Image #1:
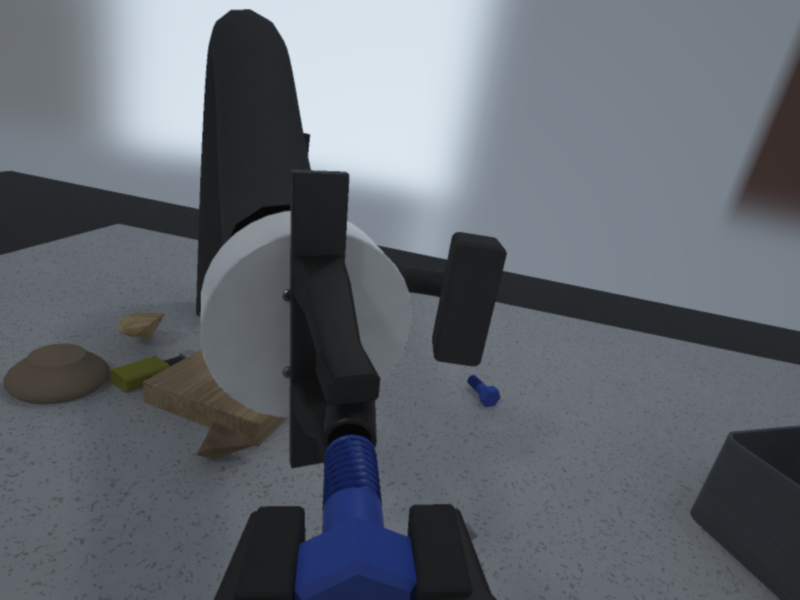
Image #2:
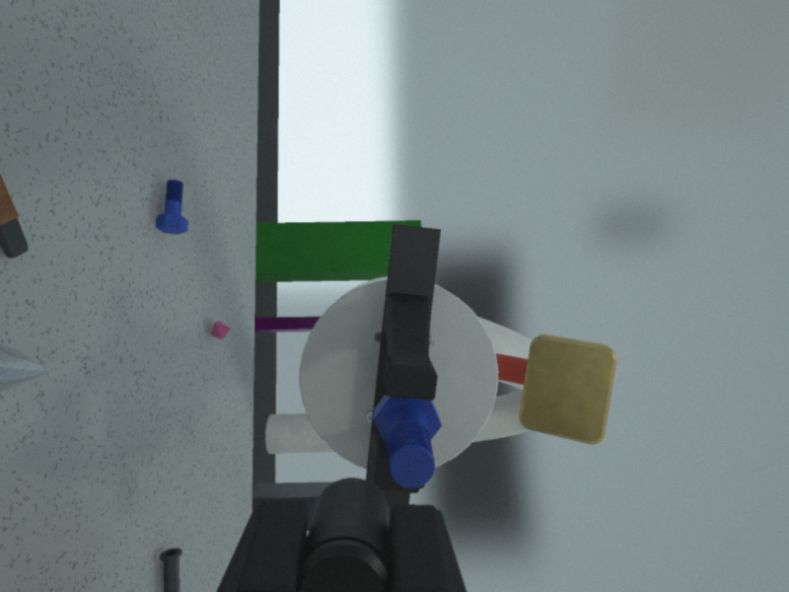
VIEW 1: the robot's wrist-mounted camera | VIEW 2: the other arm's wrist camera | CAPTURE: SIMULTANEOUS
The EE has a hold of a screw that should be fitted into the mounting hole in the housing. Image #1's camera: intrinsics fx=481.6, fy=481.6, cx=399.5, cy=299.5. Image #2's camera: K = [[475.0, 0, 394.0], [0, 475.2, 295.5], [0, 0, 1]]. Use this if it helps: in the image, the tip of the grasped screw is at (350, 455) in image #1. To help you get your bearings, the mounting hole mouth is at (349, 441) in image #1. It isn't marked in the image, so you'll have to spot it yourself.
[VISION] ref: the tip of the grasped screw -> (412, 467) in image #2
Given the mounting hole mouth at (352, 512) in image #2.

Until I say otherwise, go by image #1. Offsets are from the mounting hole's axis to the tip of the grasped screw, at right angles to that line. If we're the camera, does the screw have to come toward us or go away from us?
away from us
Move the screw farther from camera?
Yes
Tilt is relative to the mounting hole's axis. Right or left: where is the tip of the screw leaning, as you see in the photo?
left
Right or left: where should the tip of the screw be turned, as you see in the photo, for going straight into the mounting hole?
right
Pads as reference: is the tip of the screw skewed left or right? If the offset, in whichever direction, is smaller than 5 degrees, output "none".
none
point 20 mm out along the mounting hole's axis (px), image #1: (347, 495)
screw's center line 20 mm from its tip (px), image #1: (353, 525)
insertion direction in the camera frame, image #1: [-0.07, -0.38, 0.92]
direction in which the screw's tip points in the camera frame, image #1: [-0.12, -0.37, 0.92]
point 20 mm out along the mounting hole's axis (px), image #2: (357, 468)
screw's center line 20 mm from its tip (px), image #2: (408, 433)
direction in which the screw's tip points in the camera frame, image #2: [0.02, 0.14, -0.99]
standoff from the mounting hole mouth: 22.1 mm
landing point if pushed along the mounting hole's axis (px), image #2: (418, 514)
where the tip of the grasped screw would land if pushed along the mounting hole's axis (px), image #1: (353, 399)
